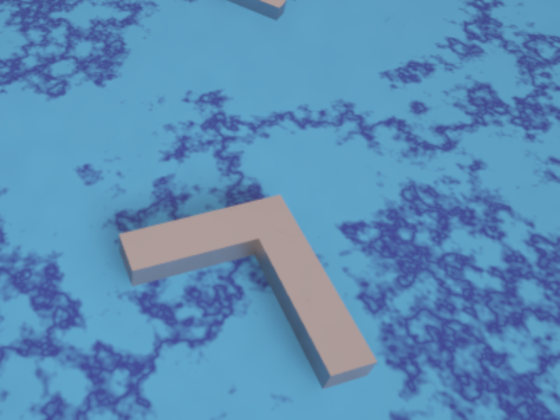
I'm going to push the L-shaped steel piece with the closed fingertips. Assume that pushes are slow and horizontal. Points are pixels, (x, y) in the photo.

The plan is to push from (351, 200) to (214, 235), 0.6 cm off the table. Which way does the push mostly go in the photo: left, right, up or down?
left

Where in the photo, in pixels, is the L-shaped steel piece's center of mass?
(252, 267)

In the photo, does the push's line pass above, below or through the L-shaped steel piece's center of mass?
Above it

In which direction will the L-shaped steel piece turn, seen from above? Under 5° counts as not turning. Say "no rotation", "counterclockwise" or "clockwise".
counterclockwise
